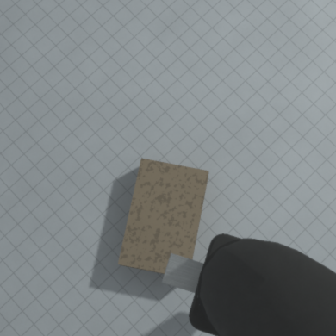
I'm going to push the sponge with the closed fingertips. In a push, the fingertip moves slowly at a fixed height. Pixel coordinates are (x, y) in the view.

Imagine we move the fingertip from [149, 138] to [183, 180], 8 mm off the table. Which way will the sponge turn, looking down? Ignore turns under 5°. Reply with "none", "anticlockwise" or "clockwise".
clockwise
